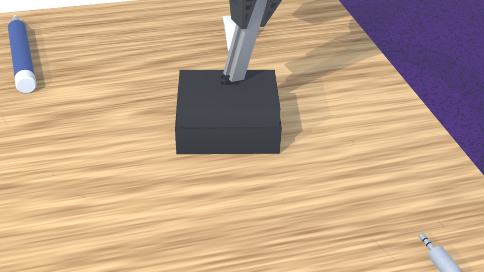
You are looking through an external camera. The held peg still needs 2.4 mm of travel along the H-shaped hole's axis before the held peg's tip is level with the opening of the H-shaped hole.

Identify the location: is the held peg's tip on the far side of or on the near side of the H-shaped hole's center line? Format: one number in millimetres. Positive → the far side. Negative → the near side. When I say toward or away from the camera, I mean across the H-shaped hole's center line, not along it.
-1.0
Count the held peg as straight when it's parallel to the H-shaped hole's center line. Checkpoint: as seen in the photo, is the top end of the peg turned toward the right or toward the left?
right
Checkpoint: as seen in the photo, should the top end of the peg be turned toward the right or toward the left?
left
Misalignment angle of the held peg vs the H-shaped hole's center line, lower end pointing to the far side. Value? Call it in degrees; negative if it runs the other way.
-0.9
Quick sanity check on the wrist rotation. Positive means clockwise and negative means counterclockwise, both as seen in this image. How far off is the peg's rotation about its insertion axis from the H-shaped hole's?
-31.7°
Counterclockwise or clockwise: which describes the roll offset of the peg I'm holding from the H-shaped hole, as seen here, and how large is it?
Counterclockwise, 31.7°.
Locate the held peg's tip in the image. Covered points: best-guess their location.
(233, 77)
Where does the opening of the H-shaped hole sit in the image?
(230, 79)
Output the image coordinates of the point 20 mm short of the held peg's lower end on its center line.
(240, 52)
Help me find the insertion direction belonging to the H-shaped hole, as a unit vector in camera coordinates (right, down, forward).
[-0.03, 0.77, 0.64]
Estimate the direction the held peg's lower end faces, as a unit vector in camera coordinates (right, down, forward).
[-0.24, 0.76, 0.61]
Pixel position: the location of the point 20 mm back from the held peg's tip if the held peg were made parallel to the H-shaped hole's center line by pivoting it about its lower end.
(233, 52)
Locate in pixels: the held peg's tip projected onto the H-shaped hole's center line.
(230, 76)
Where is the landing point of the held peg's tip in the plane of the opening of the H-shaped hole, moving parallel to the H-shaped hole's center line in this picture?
(233, 80)
